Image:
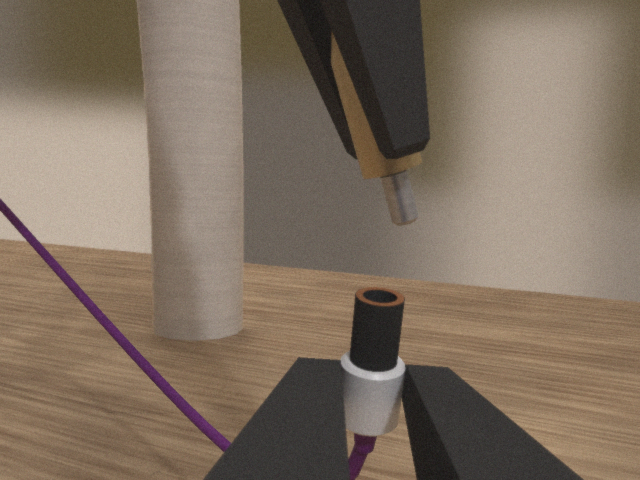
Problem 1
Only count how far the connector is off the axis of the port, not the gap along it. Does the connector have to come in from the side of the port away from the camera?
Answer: Yes
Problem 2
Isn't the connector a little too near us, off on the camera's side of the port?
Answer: No
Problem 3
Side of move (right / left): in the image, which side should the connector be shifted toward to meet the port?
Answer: Left
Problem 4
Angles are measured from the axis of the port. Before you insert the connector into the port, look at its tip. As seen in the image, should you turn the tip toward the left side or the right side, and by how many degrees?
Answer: The left side, 21 degrees
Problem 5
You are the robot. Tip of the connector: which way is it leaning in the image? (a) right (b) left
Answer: a
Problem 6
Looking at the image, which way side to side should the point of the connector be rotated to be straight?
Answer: Left
